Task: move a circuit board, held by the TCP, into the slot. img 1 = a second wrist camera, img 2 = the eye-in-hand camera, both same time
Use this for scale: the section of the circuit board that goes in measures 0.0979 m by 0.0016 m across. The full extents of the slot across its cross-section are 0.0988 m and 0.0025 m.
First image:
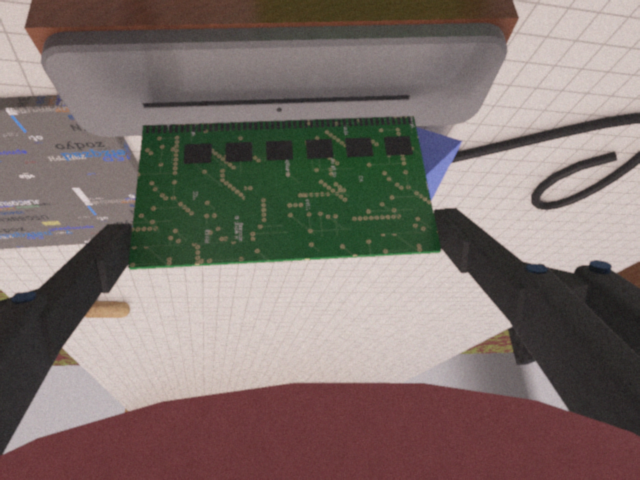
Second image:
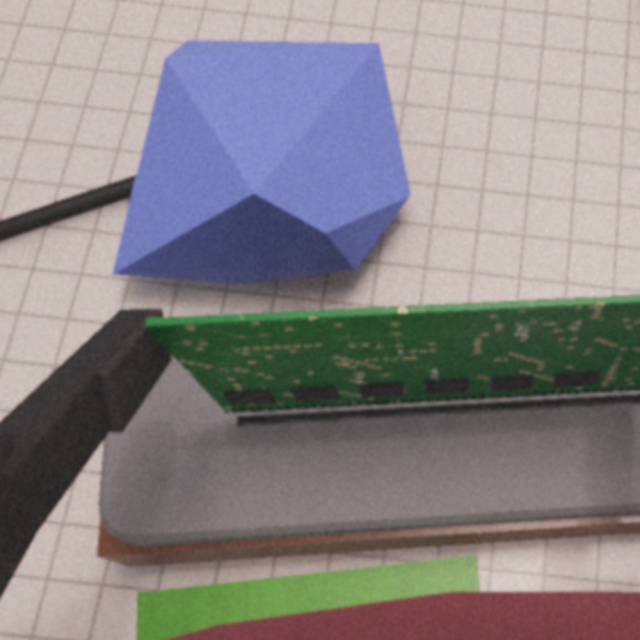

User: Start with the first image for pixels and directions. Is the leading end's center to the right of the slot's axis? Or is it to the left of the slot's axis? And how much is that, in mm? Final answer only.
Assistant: Right, 0.5 mm
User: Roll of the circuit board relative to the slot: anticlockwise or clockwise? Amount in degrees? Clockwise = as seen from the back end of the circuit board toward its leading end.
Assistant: 0°
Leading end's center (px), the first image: [281, 121]
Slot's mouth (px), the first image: [278, 101]
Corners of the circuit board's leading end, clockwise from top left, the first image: [150, 124], [407, 115], [406, 118], [151, 127]
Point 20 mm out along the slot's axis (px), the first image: [280, 145]
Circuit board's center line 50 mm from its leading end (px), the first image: [287, 245]
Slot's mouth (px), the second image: [445, 409]
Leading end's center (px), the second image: [442, 398]
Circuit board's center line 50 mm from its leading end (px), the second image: [438, 319]
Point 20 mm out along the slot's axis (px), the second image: [444, 384]
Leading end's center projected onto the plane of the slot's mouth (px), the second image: [443, 409]
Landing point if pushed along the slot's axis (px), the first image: [280, 101]
